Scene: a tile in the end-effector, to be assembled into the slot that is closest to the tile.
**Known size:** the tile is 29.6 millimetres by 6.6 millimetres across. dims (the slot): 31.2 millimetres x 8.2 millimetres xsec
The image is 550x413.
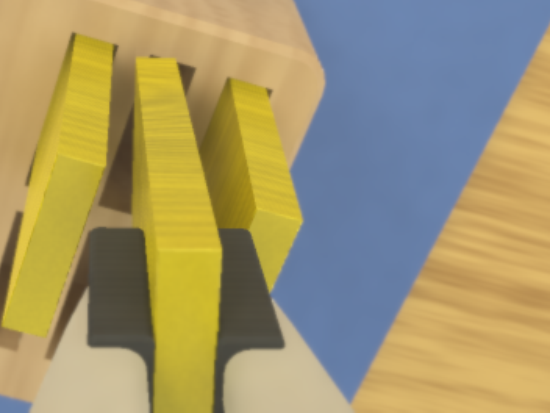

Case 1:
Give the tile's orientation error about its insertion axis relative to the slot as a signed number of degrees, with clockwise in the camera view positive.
-16°

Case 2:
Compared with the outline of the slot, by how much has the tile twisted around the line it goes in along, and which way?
Anticlockwise, 16°.

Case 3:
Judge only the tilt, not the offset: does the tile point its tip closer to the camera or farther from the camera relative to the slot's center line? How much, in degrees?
6° farther

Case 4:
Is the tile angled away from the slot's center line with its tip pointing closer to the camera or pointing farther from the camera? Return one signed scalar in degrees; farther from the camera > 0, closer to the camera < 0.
6

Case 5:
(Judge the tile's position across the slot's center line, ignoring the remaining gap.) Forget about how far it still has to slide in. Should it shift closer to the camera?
No

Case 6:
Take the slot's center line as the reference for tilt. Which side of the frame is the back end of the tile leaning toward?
Right

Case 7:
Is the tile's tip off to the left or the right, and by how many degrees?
The left, 2°

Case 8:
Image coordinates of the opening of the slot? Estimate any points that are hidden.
[145, 138]

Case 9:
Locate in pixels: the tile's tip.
[153, 140]

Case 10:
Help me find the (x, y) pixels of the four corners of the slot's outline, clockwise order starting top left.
[150, 54], [196, 67], [140, 217], [97, 205]

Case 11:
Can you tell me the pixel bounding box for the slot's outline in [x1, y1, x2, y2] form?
[97, 54, 196, 217]

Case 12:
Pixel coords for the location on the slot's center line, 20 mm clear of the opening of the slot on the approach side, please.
[146, 202]

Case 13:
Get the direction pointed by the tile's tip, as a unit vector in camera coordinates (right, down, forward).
[0.00, -0.28, 0.96]

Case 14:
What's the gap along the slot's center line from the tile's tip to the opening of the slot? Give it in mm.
3.6 mm

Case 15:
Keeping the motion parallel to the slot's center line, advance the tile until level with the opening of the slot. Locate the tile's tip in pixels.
[152, 130]
